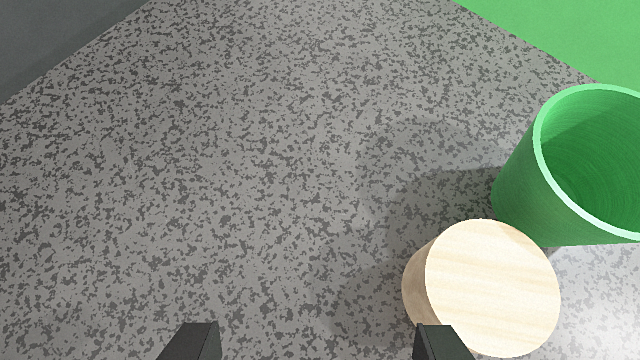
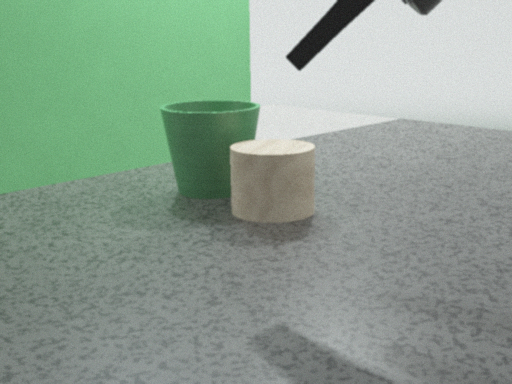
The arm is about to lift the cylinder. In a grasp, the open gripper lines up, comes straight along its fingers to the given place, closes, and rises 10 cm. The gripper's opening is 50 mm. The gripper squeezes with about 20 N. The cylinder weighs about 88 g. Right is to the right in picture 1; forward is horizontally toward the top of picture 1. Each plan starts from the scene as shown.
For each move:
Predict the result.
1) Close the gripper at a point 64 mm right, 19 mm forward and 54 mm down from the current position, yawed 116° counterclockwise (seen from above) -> The fingers miss it, and close on air.
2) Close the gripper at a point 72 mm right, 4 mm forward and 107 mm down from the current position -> A finger hits the cylinder on the way in.
